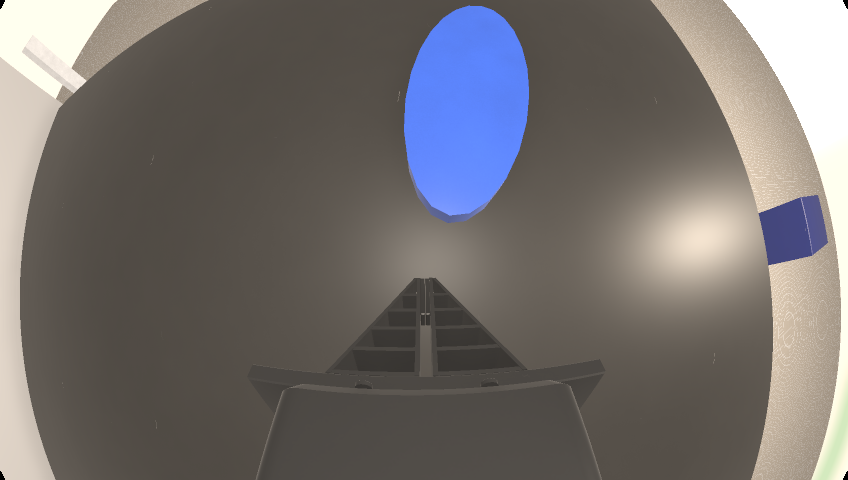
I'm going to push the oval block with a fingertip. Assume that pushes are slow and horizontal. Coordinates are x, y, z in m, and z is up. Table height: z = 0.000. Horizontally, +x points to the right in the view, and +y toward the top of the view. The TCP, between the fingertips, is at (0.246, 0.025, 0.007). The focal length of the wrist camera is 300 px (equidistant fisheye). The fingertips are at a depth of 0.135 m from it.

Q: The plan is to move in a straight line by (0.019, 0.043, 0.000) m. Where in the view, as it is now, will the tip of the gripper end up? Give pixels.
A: (463, 194)

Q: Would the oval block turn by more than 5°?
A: No
